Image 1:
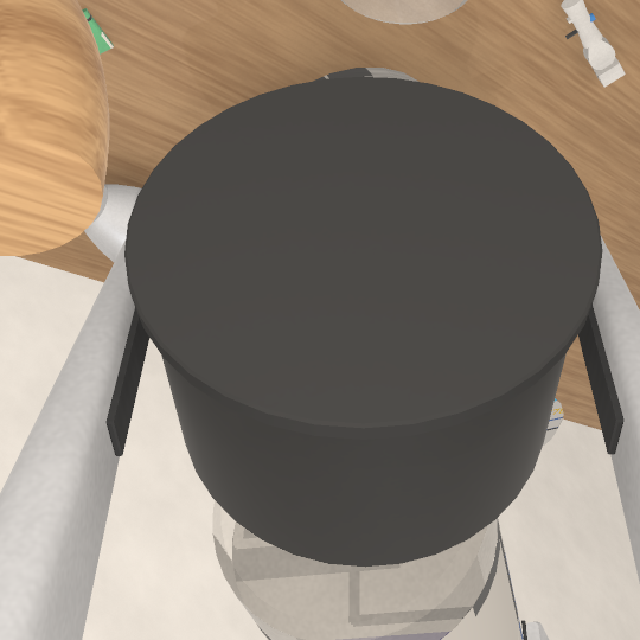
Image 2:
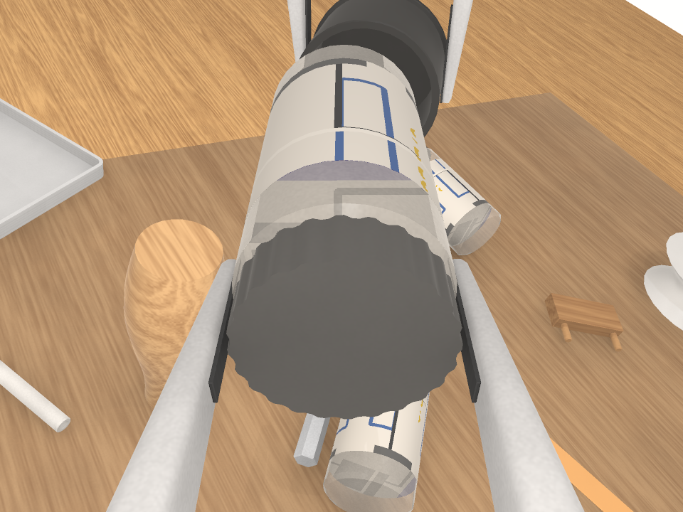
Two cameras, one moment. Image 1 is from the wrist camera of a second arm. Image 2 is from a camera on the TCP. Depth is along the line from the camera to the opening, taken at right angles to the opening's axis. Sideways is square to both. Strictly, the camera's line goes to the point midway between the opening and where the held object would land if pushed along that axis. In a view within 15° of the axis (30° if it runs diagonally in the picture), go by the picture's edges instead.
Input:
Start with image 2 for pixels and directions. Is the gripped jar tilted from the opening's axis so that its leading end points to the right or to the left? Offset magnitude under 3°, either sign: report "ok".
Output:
left
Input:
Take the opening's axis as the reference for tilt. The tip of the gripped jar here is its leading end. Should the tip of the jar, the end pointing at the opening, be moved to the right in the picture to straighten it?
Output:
Yes
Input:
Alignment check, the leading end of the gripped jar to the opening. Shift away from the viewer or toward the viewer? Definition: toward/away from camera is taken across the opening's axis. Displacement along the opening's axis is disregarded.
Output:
away
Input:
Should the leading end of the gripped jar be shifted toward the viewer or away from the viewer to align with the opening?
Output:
away
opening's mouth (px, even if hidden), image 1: [363, 390]
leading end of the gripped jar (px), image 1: [345, 490]
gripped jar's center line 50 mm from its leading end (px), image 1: [399, 613]
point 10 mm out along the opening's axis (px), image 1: [363, 428]
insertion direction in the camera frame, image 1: [-0.02, -0.70, -0.72]
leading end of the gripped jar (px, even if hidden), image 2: [344, 114]
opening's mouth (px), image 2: [364, 96]
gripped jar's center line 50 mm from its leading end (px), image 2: [344, 203]
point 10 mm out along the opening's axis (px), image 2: [359, 108]
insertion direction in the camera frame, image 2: [0.19, -0.62, 0.76]
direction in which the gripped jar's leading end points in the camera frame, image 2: [0.00, -0.63, 0.78]
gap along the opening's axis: 22.6 mm
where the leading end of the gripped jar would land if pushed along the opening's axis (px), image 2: [356, 86]
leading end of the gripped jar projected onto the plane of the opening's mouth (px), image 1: [342, 412]
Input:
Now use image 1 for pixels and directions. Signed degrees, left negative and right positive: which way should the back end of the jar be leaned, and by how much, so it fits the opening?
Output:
-11°
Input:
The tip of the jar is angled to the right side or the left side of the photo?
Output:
It is angled to the left side.
